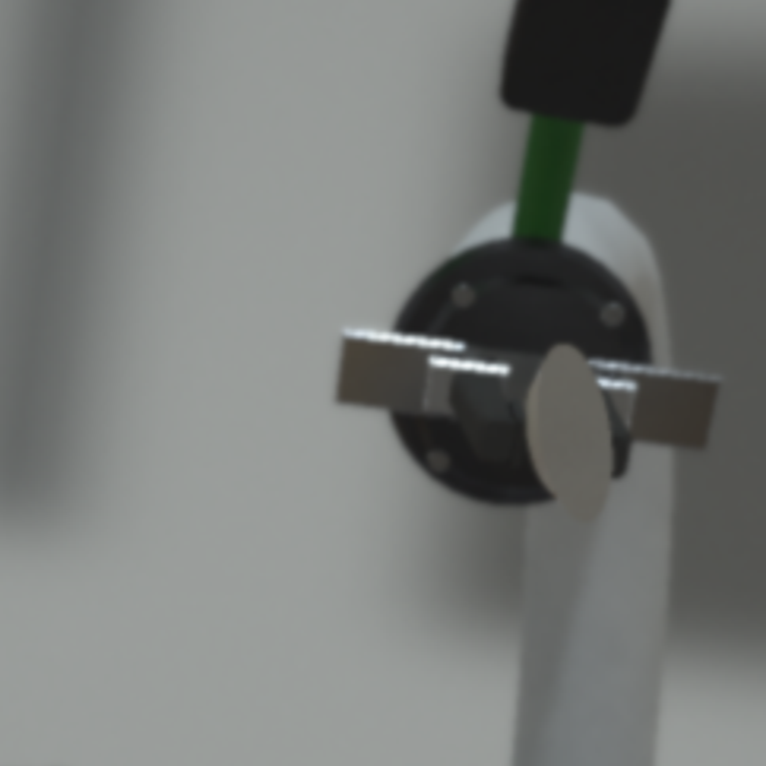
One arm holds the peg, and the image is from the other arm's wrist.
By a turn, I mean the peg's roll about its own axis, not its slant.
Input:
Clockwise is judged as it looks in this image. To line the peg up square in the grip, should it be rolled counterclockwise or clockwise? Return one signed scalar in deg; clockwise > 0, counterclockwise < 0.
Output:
+18

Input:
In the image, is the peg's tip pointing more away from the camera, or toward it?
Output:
Toward
